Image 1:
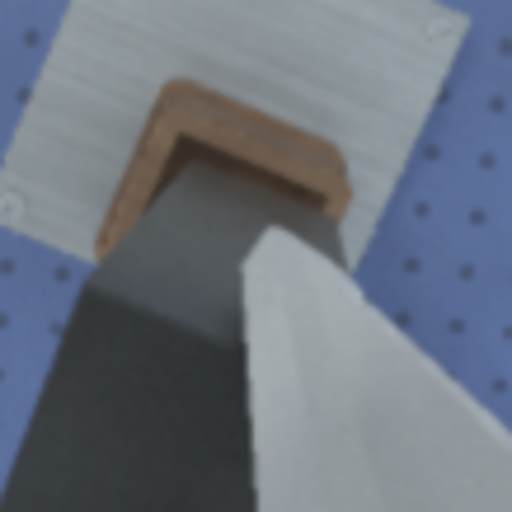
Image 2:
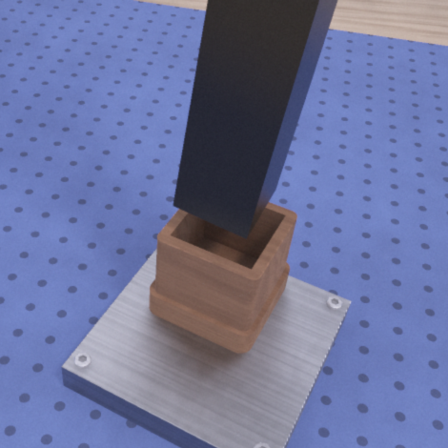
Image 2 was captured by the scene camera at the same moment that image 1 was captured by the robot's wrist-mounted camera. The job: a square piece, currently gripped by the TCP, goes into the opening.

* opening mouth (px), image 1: [221, 238]
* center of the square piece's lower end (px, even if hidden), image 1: [236, 257]
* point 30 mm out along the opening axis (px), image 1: [224, 278]
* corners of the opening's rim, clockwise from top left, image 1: [178, 130], [331, 197], [262, 342], [113, 279]
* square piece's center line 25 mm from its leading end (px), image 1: [229, 284]
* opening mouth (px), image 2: [229, 225]
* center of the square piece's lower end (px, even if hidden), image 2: [225, 198]
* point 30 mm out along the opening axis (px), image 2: [238, 158]
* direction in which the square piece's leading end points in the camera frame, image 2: [-0.11, 0.66, 0.74]
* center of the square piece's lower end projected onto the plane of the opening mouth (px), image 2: [221, 222]
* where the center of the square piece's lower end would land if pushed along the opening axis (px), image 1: [235, 243]
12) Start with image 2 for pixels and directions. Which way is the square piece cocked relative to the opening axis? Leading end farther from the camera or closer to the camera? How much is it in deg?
4 degrees farther
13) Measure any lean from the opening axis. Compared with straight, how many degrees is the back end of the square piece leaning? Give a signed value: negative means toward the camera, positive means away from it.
-4°
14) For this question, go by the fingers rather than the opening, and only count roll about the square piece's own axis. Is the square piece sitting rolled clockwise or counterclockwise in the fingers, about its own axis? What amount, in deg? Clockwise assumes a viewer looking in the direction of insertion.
12 degrees counterclockwise
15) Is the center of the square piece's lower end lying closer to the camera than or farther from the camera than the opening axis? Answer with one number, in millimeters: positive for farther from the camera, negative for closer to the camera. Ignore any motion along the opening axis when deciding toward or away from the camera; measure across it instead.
1
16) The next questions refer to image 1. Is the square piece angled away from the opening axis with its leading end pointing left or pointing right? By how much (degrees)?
4 degrees right
